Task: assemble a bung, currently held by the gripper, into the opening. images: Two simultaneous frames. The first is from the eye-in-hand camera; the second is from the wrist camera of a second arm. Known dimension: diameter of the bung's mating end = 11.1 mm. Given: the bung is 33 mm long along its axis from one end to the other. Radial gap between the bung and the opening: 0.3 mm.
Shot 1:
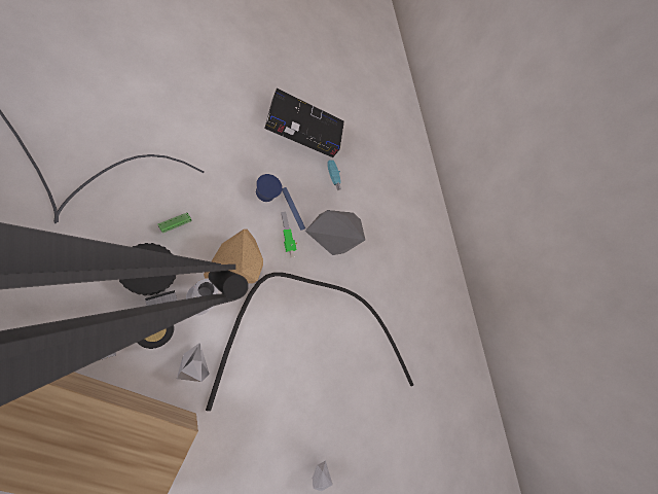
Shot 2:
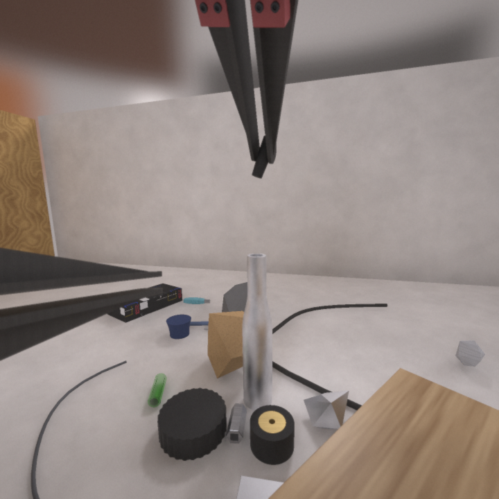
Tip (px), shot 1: [216, 275]
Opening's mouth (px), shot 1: [206, 289]
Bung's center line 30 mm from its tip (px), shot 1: [233, 285]
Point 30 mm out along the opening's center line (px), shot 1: [209, 284]
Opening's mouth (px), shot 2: [256, 255]
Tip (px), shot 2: [256, 176]
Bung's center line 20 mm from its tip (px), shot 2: [264, 154]
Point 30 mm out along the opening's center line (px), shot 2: [256, 221]
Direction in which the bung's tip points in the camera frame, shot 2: [-0.34, 0.93, 0.12]
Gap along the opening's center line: 69 mm
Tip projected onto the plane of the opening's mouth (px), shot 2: [257, 254]
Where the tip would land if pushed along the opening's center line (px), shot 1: [208, 289]
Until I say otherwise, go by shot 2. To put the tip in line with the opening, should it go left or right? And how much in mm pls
Left, 1 mm
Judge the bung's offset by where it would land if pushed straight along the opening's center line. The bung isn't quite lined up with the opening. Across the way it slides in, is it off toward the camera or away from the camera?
away
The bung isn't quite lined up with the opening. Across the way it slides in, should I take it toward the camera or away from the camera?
toward
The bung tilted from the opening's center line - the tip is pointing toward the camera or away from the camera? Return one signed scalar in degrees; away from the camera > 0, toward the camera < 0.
-3
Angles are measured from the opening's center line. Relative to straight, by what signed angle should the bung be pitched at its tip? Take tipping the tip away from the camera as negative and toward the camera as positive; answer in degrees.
-3°
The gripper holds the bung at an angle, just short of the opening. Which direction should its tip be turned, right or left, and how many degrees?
Right, 20 degrees
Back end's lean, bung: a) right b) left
a
